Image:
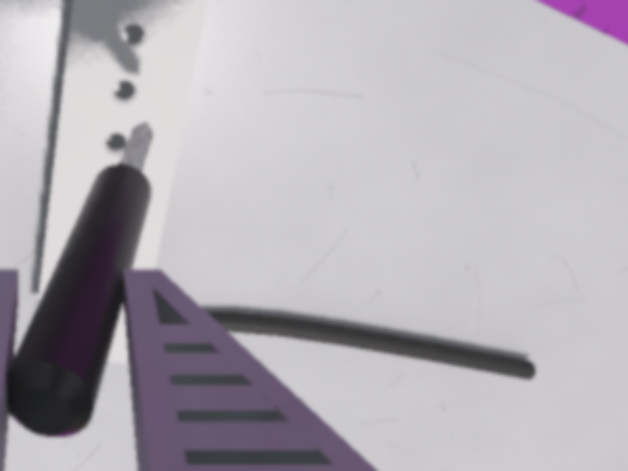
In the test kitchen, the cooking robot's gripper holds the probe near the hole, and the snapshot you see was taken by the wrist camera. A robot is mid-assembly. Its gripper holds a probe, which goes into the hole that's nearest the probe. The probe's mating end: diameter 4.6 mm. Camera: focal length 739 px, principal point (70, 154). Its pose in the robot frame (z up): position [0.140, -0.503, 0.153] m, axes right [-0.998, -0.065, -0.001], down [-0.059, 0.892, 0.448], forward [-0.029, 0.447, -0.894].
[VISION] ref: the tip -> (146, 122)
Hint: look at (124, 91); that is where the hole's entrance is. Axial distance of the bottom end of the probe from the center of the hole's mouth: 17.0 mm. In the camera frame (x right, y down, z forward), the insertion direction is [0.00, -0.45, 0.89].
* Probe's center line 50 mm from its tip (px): (106, 234)
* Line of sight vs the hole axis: 22.1 degrees
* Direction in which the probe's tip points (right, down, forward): [0.22, -0.39, 0.90]
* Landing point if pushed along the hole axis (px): (140, 93)
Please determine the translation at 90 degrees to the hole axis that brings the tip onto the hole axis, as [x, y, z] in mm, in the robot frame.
[3.7, -0.2, 0.0]
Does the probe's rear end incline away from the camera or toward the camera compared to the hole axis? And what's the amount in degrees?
Toward, 5.9 degrees
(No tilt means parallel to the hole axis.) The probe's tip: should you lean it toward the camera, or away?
toward
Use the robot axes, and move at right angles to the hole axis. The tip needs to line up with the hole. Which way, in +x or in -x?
+x
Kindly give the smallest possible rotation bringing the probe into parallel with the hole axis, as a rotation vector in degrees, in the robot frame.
[-2, -13, 0]
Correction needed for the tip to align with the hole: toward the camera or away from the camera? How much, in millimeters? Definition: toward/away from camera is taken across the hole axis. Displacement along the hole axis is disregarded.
Toward, 1.3 mm
